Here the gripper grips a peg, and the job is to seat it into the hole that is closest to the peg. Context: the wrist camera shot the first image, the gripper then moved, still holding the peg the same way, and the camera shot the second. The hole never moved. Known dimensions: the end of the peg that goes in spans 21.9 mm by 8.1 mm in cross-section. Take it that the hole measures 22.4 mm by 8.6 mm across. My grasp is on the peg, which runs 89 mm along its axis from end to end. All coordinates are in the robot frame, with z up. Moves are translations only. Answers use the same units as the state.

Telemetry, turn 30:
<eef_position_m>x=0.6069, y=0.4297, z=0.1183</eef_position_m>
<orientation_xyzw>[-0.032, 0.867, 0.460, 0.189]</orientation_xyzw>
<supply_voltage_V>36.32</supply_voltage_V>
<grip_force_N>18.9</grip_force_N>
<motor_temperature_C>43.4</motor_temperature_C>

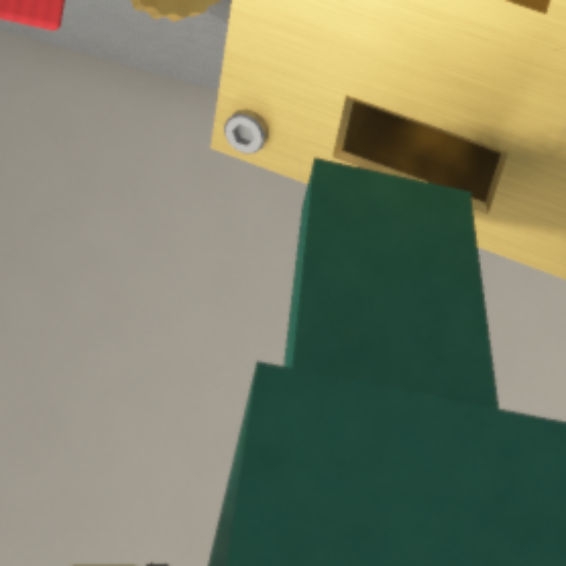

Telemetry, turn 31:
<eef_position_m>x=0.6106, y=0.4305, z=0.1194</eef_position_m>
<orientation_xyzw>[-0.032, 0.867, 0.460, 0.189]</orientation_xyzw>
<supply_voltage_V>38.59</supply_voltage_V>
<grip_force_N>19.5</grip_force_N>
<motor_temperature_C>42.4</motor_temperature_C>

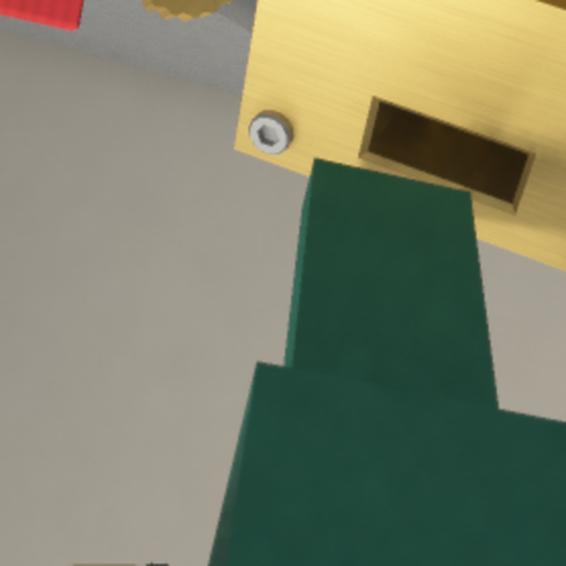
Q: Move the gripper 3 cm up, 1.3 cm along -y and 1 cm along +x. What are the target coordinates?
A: x=0.6206, y=0.4175, z=0.1494
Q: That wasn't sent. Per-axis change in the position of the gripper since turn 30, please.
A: x=0.0037, y=0.0008, z=0.0011
